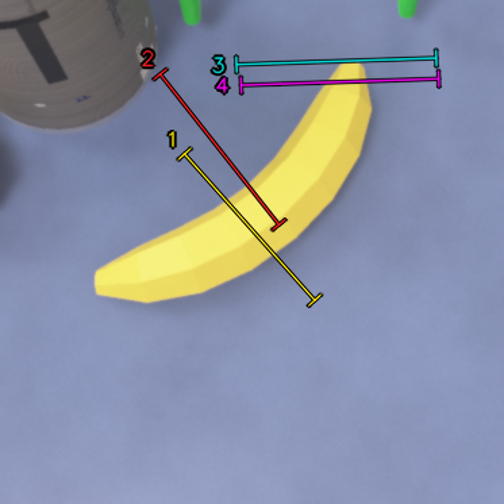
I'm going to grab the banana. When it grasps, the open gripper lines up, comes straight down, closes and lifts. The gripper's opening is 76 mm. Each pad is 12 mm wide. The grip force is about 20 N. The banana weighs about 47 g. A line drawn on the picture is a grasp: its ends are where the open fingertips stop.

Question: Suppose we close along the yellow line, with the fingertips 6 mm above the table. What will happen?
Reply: It's held firmly, and lifts cleanly.
